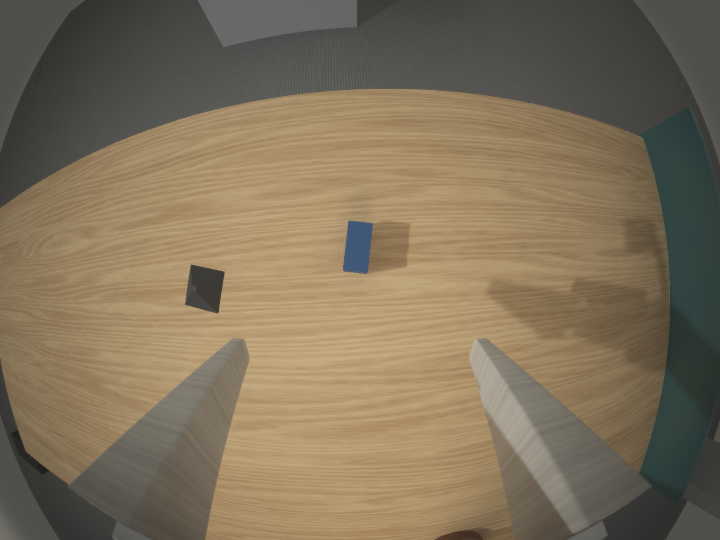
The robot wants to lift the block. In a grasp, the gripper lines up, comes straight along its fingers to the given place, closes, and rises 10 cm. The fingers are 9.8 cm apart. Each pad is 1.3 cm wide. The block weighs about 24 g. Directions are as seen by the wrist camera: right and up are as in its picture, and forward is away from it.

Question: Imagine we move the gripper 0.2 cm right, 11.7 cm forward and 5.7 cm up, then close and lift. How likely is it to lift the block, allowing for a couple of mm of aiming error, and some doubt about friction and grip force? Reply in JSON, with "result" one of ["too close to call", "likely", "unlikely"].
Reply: {"result": "too close to call"}

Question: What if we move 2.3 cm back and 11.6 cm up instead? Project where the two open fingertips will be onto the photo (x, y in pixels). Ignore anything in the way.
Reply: [241, 73] and [477, 73]

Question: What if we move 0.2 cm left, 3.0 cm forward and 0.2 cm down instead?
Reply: [264, 337] and [447, 338]

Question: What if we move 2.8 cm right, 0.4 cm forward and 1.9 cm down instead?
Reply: [312, 388] and [515, 377]

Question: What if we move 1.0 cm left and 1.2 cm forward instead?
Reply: [238, 340] and [442, 342]

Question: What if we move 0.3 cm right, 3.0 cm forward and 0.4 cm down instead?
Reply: [272, 340] and [455, 340]

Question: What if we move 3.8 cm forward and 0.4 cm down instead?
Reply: [272, 337] and [446, 336]

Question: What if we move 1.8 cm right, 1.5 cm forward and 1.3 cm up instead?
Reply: [293, 315] and [494, 312]

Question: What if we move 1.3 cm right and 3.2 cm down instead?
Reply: [279, 415] and [489, 408]
